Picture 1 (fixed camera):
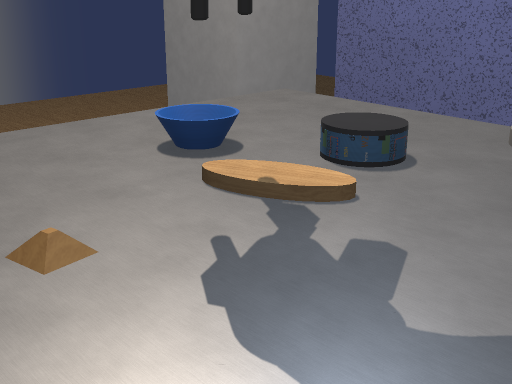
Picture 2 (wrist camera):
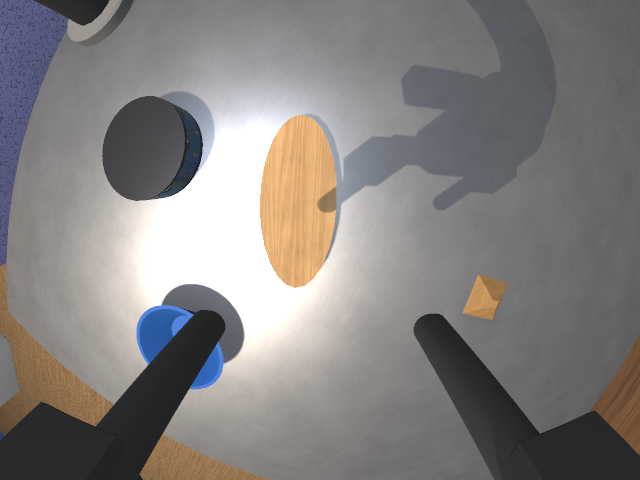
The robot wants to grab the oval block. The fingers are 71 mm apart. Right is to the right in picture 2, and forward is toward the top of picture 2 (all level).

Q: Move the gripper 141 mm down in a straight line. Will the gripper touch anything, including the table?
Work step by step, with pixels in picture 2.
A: Path of the gripper's tip: (319, 327) to (320, 246)
Height above the table: 139 mm to -2 mm
After 126 mm, a finger hits the oval block at (268, 255).
Answer: Yes.
